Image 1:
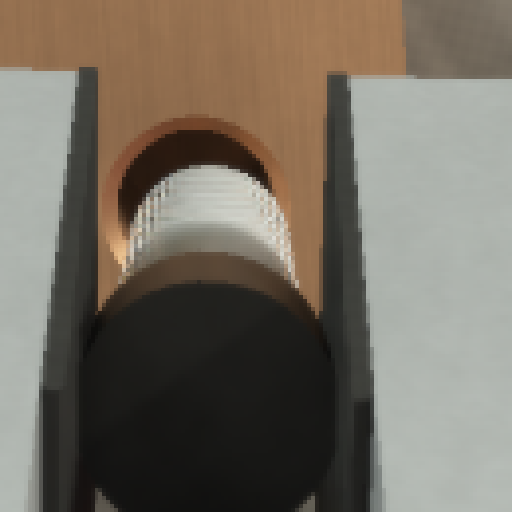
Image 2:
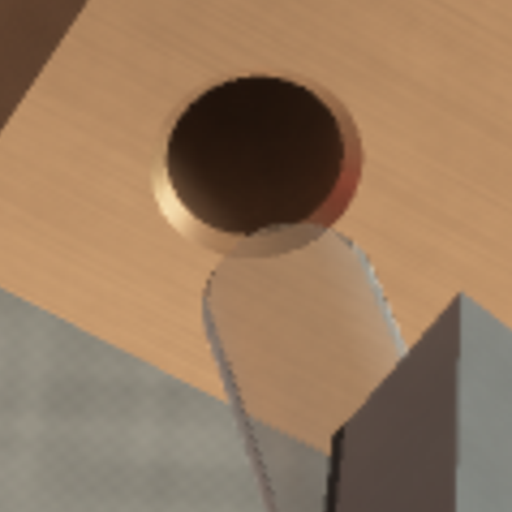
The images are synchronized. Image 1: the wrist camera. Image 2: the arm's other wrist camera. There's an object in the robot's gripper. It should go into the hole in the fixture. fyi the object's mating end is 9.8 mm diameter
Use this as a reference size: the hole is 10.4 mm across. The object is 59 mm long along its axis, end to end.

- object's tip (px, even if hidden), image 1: x=209, y=243
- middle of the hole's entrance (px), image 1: x=196, y=209
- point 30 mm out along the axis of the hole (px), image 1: x=206, y=311
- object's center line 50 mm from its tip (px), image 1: x=207, y=378
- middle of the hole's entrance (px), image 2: x=256, y=164
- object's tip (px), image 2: x=287, y=293
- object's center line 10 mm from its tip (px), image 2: x=322, y=388
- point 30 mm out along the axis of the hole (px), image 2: x=317, y=427
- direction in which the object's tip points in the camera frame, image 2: [-0.16, -0.50, 0.85]
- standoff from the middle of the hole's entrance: 14 mm
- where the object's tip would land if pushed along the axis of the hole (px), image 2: x=260, y=177
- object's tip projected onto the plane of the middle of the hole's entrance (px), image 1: x=204, y=199
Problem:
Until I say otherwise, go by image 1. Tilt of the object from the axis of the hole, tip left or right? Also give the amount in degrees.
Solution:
right, 2 degrees
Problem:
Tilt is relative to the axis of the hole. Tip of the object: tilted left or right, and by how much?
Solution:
Right by 2°
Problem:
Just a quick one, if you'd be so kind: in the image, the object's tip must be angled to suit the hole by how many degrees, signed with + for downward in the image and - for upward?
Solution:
-4°
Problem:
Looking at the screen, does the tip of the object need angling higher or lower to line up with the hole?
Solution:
Higher
